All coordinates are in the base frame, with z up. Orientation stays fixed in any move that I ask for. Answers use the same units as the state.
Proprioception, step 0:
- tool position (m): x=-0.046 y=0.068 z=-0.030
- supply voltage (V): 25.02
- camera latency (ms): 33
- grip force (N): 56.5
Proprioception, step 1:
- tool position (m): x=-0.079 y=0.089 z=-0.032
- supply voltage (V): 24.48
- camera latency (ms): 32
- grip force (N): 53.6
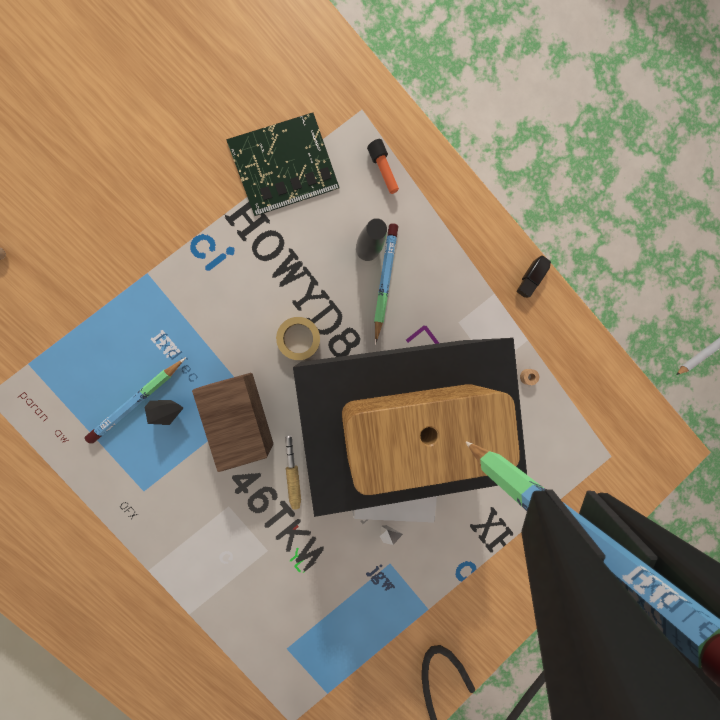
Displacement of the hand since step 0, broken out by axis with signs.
x=-0.033 y=0.021 z=-0.002
